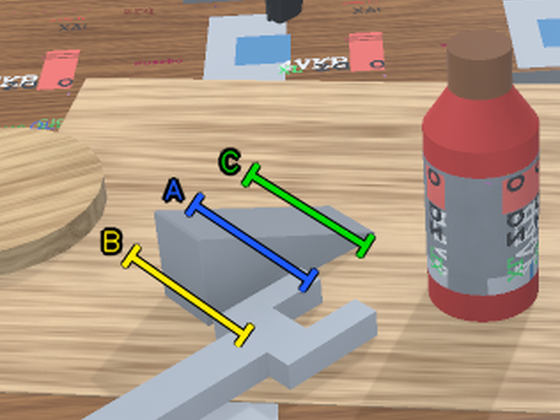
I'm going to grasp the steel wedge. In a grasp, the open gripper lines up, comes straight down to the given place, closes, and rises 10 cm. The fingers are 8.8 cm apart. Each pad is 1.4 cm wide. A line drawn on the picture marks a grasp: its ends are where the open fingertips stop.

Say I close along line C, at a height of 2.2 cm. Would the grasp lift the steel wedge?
No.
